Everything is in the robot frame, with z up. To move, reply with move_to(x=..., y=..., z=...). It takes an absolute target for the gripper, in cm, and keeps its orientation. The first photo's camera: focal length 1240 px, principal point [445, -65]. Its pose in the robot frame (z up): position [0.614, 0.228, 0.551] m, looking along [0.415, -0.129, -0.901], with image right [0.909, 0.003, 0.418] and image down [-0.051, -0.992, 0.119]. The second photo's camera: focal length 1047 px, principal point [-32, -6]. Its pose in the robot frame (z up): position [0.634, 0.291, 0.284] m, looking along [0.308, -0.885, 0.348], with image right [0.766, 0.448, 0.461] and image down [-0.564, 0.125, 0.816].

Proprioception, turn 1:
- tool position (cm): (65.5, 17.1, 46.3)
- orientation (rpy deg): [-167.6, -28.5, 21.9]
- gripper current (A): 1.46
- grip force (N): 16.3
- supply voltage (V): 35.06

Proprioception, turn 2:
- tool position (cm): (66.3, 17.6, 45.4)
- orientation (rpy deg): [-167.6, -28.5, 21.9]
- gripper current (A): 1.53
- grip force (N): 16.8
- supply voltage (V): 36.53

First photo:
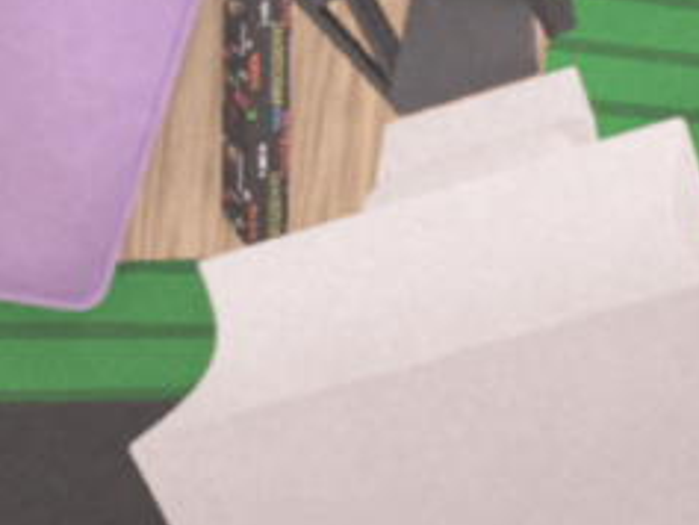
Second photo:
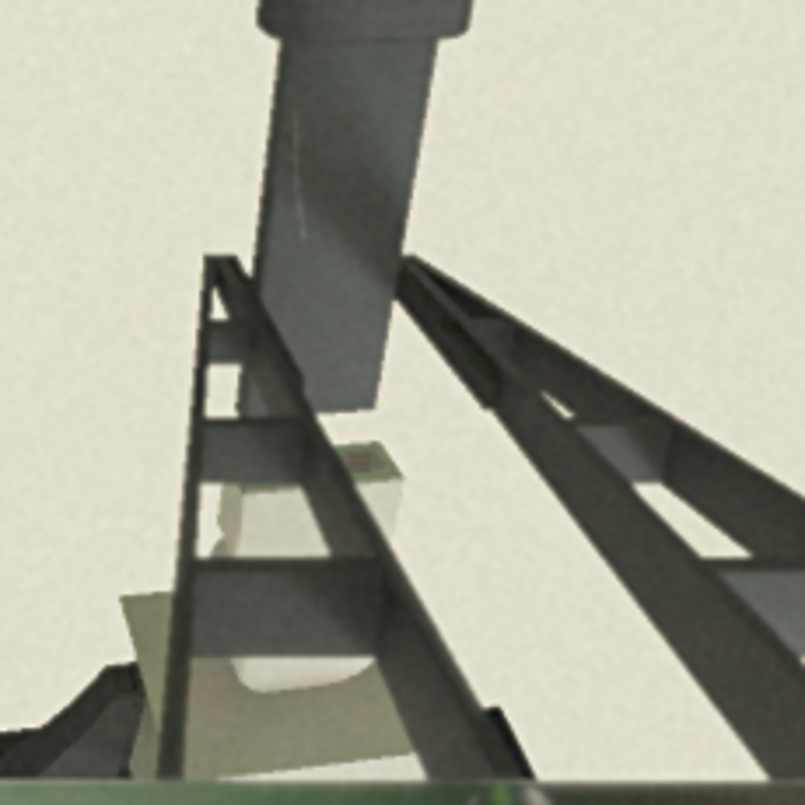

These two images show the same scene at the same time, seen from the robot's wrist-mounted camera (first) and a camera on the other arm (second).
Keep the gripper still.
move_to(x=66.3, y=17.6, z=45.4)
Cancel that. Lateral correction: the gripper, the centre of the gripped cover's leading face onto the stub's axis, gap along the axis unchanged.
move_to(x=66.0, y=17.6, z=45.2)
